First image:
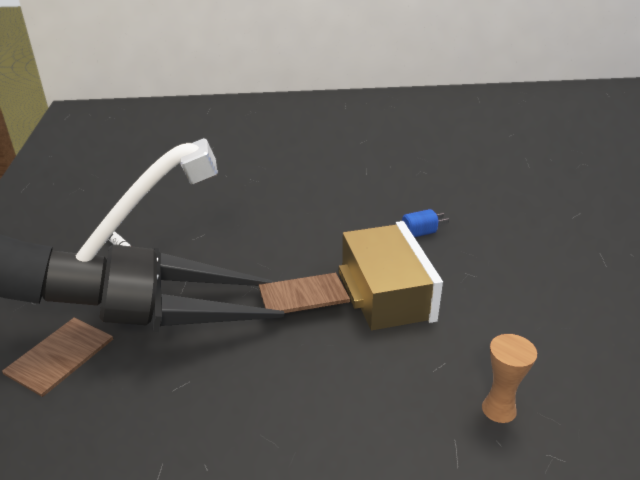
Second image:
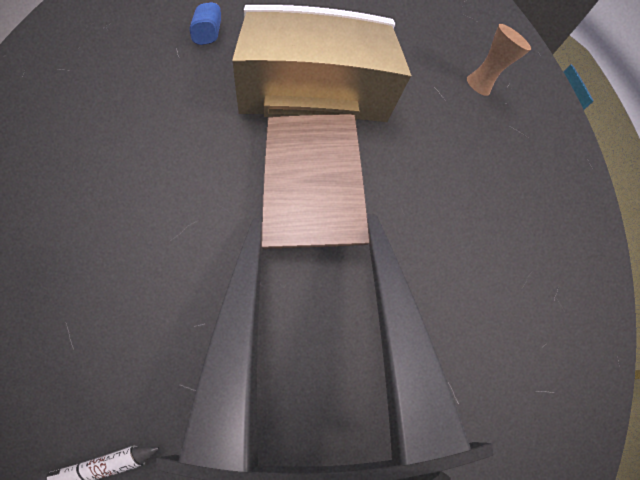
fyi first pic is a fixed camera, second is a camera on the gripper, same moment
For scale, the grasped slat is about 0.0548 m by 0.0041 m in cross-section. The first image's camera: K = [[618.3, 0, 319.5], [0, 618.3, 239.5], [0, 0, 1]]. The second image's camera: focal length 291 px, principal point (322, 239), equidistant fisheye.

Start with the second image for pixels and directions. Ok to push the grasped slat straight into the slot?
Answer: No. Twist the grasped slat 8° clockwise, as seen from its back end. Then slide it straight in.
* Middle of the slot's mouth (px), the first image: (346, 286)
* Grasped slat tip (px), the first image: (342, 286)
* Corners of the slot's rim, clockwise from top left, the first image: (339, 269), (353, 301), (353, 305), (339, 272)
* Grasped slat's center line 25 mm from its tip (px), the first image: (319, 290)
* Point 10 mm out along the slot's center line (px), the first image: (337, 288)
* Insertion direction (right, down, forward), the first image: [0.97, -0.14, 0.19]
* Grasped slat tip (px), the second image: (311, 117)
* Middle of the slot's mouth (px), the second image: (311, 112)
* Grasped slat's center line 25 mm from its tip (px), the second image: (312, 148)
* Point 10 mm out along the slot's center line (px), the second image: (311, 124)
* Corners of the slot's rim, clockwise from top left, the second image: (268, 108), (354, 113), (352, 118), (268, 113)
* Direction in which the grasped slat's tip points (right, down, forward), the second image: [-0.04, -0.95, 0.30]
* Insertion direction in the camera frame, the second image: [-0.04, -0.95, 0.30]
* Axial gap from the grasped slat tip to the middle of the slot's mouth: 4 mm
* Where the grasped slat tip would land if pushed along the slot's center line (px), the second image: (311, 112)
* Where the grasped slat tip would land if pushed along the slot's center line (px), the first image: (346, 286)
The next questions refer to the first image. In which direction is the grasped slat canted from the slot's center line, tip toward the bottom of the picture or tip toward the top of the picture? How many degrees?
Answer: 0°
